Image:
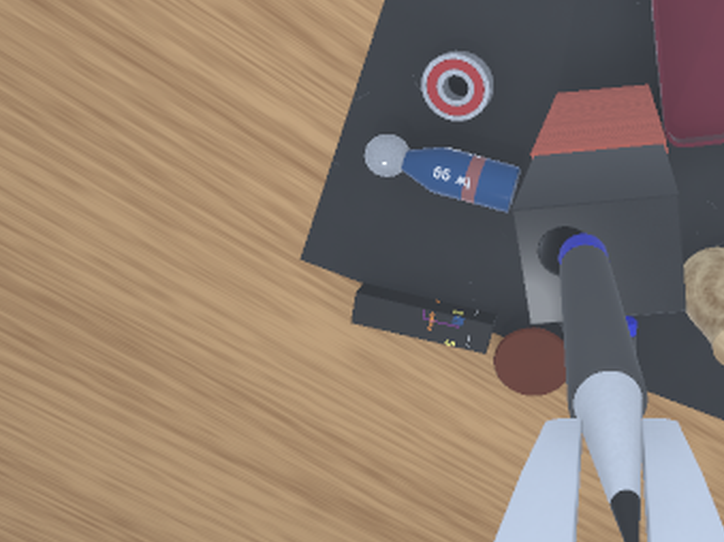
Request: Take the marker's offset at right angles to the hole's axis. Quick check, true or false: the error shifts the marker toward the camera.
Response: True
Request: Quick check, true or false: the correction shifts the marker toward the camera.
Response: False
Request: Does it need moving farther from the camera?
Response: Yes.
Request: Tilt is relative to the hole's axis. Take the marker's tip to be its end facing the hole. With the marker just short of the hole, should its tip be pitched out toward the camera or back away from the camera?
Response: Out toward the camera
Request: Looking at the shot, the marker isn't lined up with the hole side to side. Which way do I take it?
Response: Left
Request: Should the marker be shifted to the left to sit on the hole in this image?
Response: Yes
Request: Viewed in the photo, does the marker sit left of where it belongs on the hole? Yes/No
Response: No
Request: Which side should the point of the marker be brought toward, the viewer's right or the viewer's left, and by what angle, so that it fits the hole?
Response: The viewer's right, 5°
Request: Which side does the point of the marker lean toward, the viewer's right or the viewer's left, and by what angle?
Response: The viewer's left, 5°
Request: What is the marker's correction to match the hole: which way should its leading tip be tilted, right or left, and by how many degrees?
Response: Right, 5 degrees
